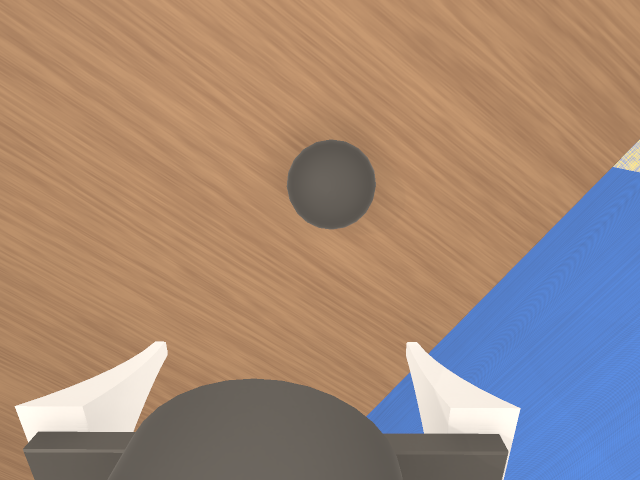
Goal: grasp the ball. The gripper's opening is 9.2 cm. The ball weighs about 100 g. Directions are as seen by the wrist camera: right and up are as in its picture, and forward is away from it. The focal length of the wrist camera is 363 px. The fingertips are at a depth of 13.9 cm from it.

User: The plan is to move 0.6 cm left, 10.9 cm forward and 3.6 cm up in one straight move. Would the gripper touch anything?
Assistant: No.

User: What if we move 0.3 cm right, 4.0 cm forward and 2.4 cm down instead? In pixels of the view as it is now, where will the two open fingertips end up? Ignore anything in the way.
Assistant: (206, 371) and (392, 371)

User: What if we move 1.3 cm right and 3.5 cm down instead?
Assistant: (199, 439) and (439, 440)
